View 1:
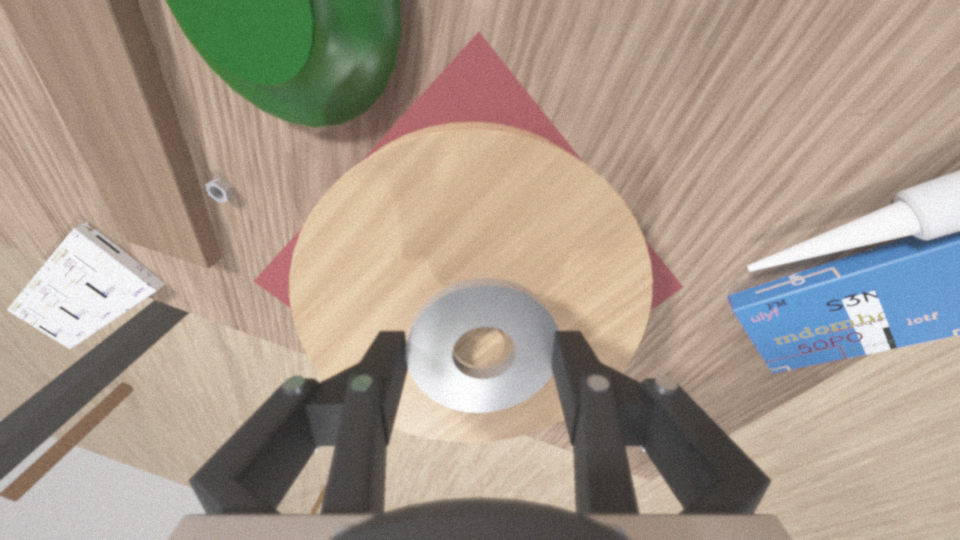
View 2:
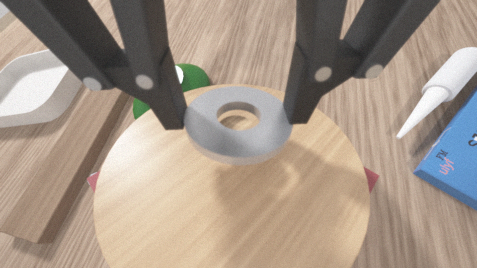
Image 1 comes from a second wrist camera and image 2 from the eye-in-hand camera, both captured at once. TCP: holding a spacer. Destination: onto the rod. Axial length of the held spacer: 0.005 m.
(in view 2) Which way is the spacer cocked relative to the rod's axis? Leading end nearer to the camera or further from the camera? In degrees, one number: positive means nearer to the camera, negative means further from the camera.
1

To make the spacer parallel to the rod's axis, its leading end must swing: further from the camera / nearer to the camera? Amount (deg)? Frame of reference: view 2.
1° further

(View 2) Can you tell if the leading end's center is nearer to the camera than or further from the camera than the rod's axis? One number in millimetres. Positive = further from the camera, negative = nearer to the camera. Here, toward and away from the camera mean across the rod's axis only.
1.2

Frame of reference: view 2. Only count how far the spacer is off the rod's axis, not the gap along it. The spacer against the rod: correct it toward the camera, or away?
toward the camera
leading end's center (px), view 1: (483, 344)
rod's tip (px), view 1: (478, 345)
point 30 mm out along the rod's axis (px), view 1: (481, 425)
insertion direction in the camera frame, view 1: [-0.03, -0.44, 0.90]
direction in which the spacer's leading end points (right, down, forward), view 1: [-0.07, -0.42, 0.91]
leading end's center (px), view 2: (238, 123)
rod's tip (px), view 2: (235, 127)
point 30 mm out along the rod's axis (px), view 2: (234, 60)
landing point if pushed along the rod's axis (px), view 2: (238, 125)
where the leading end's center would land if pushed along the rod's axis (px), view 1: (482, 341)
